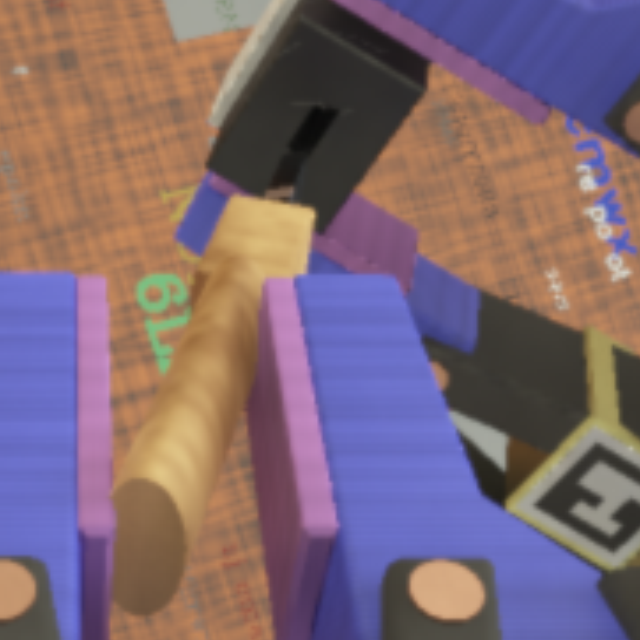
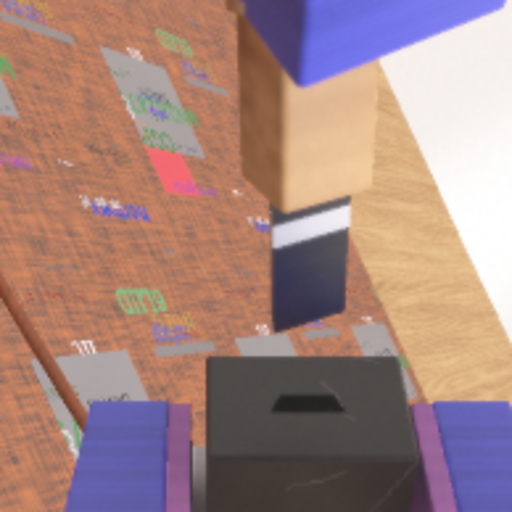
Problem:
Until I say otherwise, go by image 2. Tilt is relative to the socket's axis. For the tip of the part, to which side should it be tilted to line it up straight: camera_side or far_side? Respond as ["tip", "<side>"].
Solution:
["tip", "far_side"]
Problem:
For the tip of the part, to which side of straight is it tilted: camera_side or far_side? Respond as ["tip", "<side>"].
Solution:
["tip", "camera_side"]
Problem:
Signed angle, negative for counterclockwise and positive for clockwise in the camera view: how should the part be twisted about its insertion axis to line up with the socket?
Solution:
24°
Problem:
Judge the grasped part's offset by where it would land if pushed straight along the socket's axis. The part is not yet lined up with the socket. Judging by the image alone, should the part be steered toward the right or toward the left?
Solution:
Toward the right
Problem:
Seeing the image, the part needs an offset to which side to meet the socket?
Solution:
The right
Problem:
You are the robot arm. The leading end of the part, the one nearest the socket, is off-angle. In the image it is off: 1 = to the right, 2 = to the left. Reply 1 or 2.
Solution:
1
